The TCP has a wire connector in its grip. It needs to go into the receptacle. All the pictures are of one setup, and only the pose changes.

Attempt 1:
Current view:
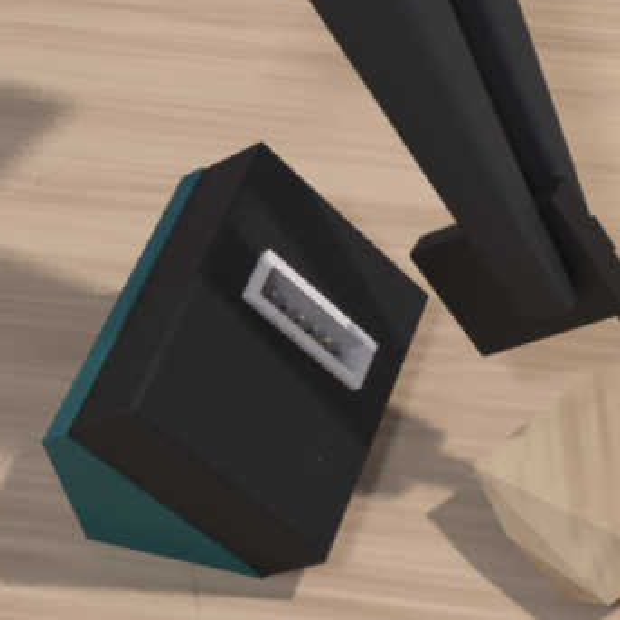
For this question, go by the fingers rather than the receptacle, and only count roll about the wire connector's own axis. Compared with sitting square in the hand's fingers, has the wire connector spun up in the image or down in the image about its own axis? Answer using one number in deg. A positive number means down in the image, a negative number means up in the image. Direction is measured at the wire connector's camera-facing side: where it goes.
5
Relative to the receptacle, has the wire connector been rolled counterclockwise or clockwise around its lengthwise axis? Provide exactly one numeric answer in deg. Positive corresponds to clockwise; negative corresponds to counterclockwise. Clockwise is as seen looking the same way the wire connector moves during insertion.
11
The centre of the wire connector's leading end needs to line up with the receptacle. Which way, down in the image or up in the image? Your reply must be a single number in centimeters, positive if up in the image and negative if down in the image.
0.4

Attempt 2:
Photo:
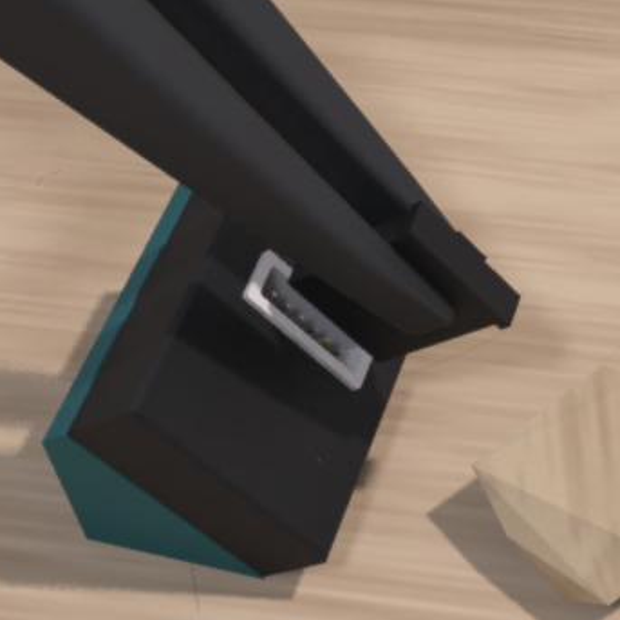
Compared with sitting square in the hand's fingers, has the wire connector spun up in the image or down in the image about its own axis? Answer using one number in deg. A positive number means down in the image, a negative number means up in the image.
0
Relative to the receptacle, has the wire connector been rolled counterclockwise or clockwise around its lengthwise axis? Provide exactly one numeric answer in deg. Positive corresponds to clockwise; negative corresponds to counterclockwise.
0
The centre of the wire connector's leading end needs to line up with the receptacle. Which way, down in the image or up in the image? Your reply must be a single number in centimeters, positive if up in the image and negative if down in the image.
0.0
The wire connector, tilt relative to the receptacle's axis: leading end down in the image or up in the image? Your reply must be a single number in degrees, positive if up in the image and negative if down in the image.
0

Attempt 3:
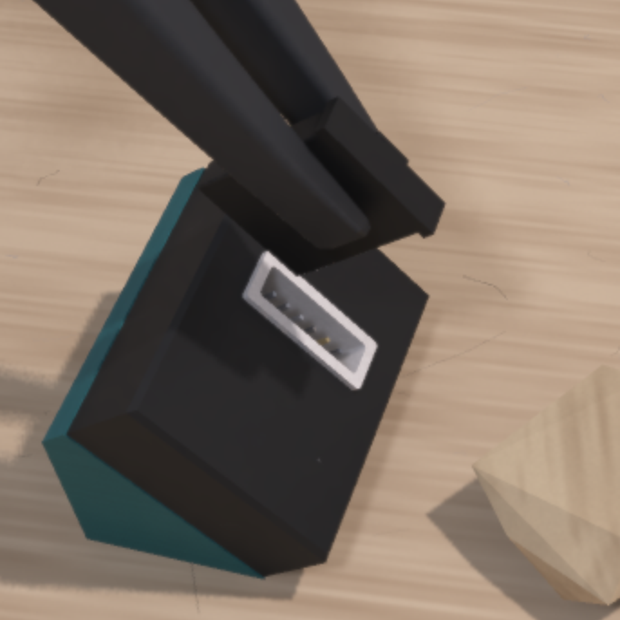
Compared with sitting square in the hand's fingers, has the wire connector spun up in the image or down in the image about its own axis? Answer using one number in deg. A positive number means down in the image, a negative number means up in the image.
7
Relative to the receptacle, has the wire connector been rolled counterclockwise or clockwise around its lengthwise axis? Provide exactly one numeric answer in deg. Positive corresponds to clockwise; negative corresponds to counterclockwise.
-1
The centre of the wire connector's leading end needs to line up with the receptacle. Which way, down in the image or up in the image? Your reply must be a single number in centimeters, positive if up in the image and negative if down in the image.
-1.7
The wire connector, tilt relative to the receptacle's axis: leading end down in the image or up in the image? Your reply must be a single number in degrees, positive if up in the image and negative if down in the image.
1

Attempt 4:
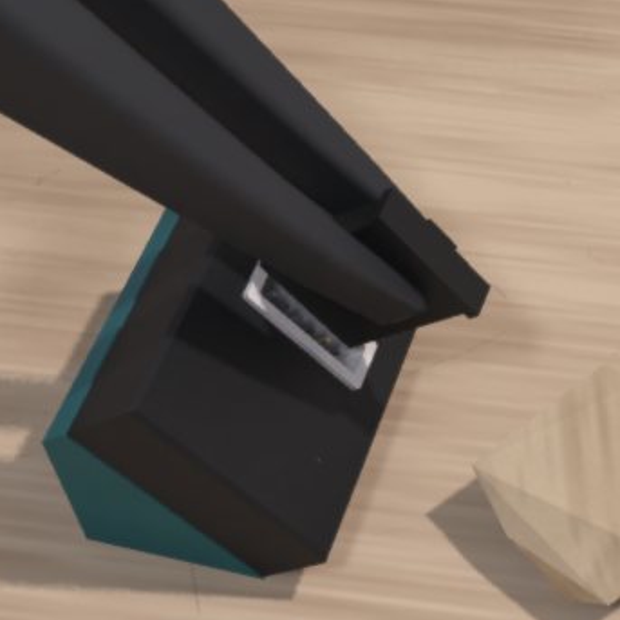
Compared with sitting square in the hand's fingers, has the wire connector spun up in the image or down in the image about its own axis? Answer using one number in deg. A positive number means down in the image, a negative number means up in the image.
-6
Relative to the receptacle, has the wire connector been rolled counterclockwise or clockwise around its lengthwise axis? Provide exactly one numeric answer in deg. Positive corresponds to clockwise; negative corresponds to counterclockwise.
1
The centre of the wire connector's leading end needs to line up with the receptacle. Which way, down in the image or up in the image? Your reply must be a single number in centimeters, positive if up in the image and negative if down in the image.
-0.4
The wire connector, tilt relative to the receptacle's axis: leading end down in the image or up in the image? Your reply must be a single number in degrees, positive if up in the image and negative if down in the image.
1

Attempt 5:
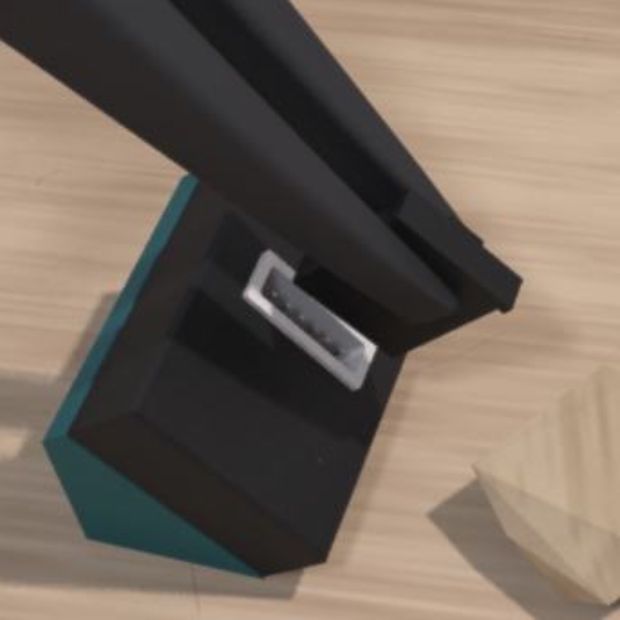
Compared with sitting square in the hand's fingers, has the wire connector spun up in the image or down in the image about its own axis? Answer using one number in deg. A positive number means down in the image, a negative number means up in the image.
0
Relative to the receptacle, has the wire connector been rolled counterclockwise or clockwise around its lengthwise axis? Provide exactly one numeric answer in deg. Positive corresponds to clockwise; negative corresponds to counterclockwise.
0
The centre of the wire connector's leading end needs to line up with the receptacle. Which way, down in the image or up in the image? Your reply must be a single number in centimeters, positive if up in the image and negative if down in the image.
0.0
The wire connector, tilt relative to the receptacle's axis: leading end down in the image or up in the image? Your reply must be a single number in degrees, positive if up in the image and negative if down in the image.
-5

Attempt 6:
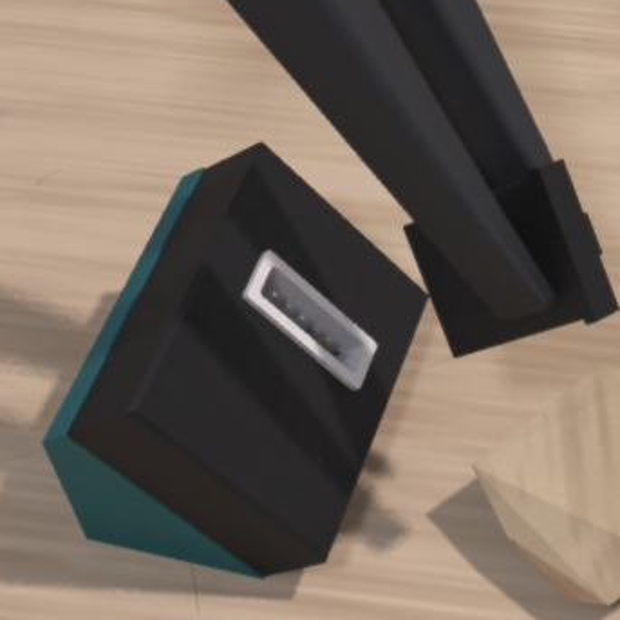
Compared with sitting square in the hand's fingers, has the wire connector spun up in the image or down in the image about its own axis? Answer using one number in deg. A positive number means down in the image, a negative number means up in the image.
-18
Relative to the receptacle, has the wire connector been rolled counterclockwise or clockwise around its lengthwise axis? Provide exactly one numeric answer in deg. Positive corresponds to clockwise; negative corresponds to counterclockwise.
35
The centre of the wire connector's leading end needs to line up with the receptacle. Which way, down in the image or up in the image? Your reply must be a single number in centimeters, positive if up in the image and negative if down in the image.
0.2
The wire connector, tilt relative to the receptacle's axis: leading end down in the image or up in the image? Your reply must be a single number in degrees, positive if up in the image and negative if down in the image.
1

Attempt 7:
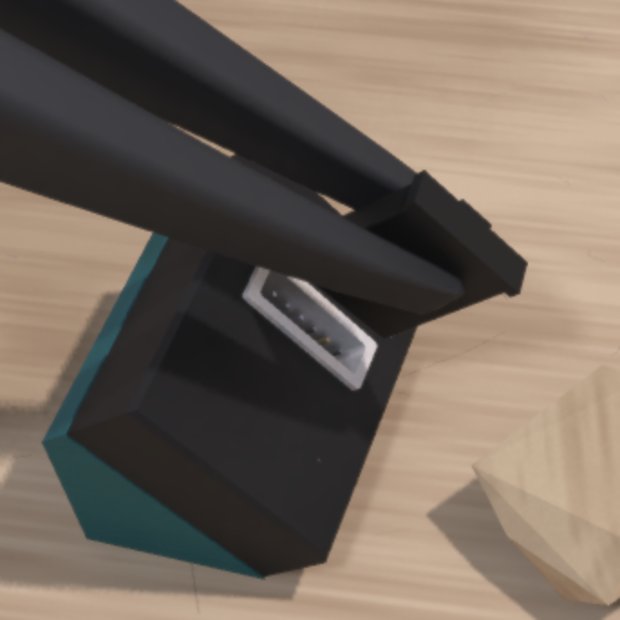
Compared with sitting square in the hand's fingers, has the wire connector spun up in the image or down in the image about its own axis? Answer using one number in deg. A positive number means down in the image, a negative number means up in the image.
-9
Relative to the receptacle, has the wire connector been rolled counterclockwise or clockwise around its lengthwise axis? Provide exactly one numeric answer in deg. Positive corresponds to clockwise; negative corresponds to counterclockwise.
-3
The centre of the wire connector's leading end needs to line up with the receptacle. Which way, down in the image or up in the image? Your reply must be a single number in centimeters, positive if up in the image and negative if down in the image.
-0.3
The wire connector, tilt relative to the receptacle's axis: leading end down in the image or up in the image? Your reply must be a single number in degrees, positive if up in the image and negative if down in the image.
-2

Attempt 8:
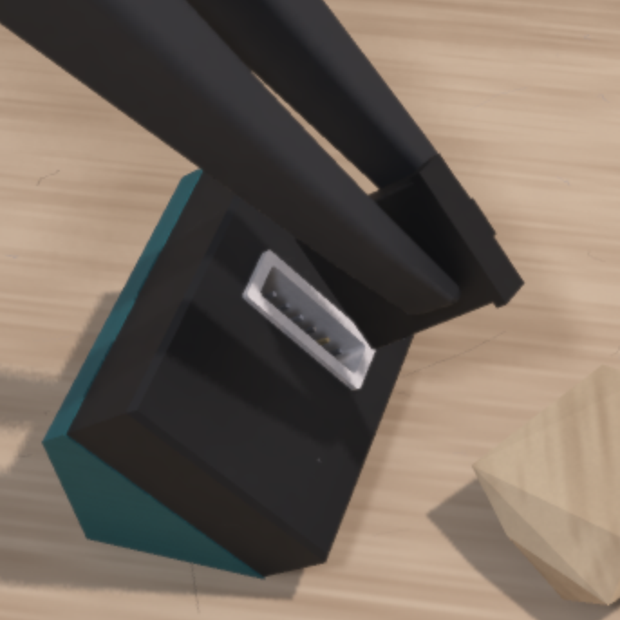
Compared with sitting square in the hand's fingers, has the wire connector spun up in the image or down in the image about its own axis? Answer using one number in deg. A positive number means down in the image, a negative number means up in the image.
-19
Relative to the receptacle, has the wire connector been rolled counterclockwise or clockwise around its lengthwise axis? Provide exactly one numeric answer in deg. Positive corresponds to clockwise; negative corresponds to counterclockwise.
19
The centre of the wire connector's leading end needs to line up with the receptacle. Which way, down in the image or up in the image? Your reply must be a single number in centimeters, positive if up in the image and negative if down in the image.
-0.3
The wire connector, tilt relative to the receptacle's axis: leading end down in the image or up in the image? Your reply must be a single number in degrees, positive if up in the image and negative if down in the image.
-2
